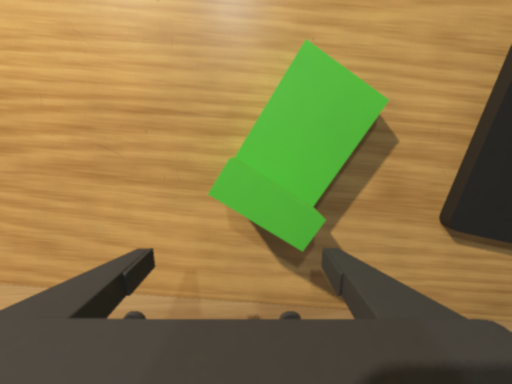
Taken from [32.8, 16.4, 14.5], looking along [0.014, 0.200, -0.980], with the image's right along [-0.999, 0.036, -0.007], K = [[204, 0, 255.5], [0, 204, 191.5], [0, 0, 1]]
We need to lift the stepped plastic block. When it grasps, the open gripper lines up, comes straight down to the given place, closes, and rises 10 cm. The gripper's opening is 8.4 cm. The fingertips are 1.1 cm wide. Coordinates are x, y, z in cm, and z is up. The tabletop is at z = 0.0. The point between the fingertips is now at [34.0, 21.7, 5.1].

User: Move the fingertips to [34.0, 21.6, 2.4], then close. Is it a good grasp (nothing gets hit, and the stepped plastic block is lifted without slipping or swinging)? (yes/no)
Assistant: no

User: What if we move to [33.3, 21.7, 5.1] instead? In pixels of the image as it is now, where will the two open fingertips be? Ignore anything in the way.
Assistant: [169, 258] and [336, 258]

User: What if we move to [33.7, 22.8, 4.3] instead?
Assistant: [169, 268] and [321, 267]

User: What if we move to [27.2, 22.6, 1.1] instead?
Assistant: [280, 237] and [401, 237]

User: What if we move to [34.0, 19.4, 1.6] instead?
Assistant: [176, 197] and [306, 197]
